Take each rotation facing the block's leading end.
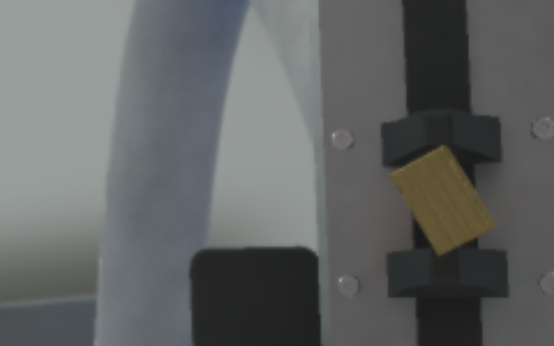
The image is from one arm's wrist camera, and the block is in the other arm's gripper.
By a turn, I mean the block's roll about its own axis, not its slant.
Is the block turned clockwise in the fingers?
No
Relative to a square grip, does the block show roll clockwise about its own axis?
No
